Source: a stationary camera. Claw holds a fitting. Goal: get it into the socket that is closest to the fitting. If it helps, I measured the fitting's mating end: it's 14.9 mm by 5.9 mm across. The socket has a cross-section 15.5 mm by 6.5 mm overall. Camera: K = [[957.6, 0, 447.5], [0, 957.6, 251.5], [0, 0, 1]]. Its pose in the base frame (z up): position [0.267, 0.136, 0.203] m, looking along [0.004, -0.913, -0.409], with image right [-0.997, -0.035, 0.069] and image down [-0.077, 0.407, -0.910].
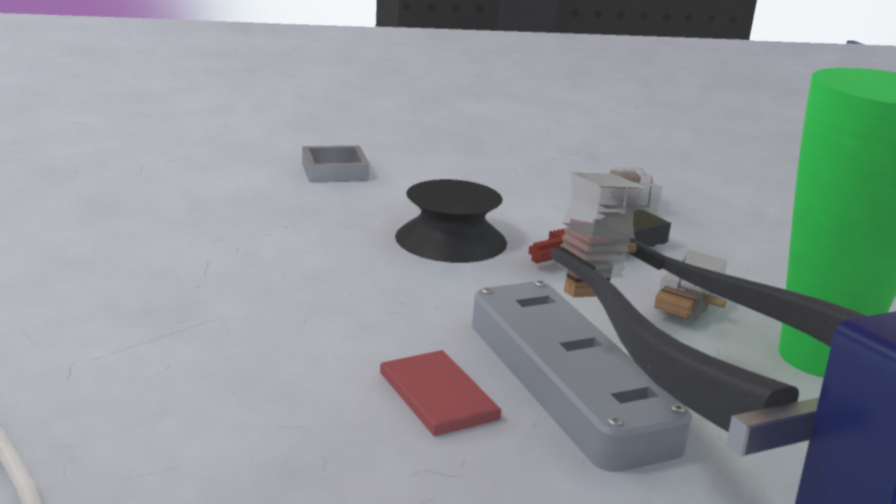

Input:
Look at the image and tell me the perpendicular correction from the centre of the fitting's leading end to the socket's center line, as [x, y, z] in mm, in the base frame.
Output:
[-1.4, -2.2, 0.0]

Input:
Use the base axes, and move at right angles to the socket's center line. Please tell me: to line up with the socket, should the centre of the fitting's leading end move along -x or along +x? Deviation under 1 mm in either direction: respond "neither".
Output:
-x

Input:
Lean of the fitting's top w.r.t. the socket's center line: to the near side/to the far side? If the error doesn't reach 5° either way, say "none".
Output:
Far side

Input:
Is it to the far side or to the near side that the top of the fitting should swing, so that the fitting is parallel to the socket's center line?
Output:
Near side

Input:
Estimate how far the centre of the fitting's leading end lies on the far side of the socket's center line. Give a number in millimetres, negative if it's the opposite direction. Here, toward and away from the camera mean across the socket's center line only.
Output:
-2

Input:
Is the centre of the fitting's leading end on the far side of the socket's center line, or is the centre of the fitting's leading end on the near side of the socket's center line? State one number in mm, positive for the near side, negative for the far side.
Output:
2

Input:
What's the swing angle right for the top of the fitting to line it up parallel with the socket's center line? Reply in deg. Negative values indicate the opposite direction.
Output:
-2.6

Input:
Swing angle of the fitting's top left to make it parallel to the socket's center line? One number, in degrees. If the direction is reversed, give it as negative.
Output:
2.6

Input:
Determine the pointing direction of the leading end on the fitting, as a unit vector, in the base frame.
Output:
[0.07, 0.13, -0.99]

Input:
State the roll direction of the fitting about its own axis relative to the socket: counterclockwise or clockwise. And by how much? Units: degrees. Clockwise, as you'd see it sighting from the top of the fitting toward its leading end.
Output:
Counterclockwise, 3.1°
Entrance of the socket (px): (581, 344)
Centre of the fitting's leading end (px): (585, 294)
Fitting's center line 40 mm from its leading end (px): (606, 185)
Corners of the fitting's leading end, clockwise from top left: (564, 292), (596, 290), (606, 296), (573, 297)
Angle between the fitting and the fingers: 90.7°
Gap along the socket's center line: 22 mm
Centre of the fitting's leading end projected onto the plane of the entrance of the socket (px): (577, 346)
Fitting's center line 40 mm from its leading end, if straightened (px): (600, 188)
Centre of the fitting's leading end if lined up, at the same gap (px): (588, 291)
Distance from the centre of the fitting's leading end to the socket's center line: 3 mm
